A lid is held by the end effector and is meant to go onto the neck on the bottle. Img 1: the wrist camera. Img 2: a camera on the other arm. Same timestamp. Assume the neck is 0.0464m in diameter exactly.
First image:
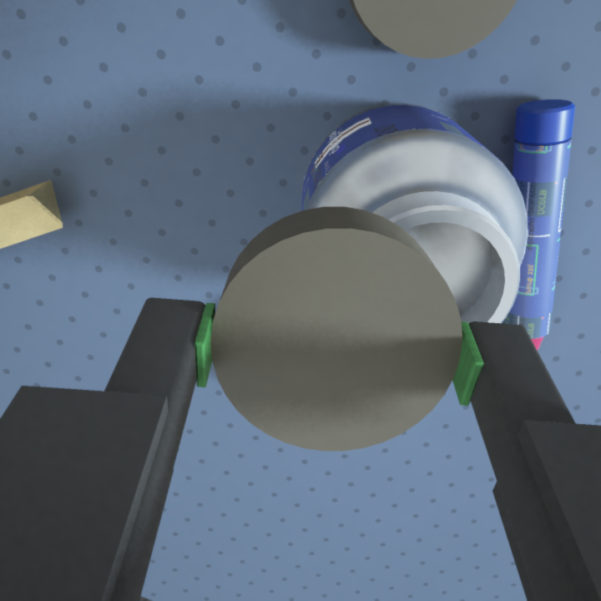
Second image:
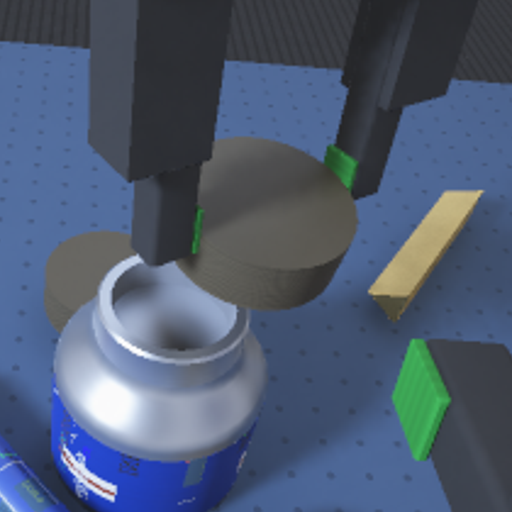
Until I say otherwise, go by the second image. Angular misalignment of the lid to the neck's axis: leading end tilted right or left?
left
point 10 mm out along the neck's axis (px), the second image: (178, 277)
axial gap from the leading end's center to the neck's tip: 1.3 cm
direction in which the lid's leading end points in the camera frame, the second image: [-0.16, 0.62, 0.77]

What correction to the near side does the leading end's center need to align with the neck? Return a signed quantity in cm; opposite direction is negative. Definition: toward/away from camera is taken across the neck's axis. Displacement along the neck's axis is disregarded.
+2.0

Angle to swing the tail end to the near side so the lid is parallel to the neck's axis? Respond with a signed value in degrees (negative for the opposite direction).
-4.6

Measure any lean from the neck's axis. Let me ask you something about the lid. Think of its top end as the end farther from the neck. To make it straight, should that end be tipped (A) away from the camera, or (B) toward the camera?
A
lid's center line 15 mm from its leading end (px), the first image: (335, 342)
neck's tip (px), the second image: (174, 301)
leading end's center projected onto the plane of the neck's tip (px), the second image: (242, 272)
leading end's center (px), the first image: (331, 313)
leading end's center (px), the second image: (250, 241)
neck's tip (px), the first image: (431, 290)
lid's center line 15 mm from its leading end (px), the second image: (264, 206)
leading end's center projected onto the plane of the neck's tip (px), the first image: (329, 288)

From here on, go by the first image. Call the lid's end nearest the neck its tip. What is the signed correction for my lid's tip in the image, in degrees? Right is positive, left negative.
2.4°
